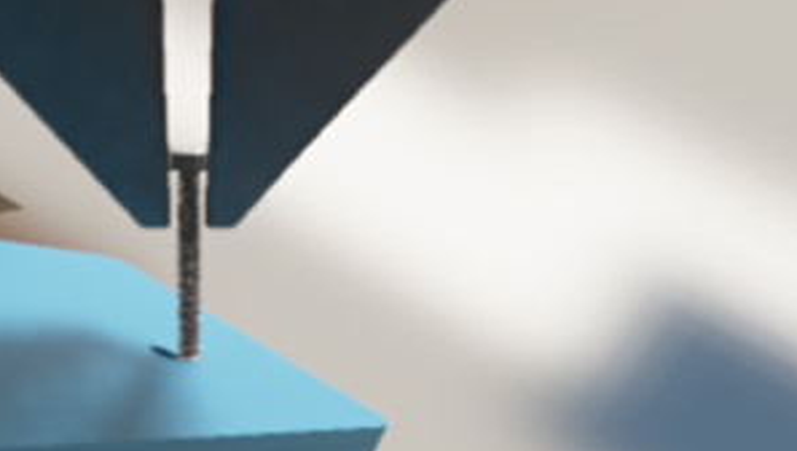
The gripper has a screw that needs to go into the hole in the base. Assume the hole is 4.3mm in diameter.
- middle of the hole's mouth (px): [166, 353]
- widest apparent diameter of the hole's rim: 36 px
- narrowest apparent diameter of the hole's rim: 9 px
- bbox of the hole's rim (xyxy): [149, 345, 183, 361]
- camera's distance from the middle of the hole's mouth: 13.5 cm
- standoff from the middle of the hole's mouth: 0.6 mm
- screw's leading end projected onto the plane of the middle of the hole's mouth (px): [186, 362]
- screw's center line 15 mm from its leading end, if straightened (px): [237, 236]

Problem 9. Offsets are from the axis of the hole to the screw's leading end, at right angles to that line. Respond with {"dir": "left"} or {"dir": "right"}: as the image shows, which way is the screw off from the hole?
{"dir": "right"}

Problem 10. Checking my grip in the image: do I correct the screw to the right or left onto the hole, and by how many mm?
Left, 2.6 mm

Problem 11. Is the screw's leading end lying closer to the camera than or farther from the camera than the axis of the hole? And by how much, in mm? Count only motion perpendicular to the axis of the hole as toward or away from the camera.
0.4 mm closer

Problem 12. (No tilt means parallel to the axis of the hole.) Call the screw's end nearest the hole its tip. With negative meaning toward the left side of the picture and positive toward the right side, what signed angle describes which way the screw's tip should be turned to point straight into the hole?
-21°

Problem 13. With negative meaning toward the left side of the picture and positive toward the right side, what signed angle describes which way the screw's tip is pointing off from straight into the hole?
+21°

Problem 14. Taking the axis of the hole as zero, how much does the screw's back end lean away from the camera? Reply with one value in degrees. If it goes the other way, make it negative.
-3
